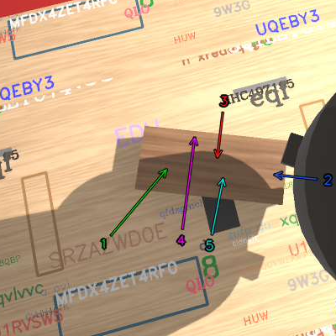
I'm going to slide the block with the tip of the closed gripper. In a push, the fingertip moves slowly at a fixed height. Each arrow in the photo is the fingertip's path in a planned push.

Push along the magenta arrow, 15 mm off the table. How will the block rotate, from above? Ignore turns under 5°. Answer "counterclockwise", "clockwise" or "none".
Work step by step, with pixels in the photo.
The push goes from [182, 228] to [194, 137].
In the photo, it goes mostly up.
The center of mass is at [214, 167].
The push's line passes left of the center of mass.
Pushing up, left of the center of mass, turns it clockwise.
Answer: clockwise
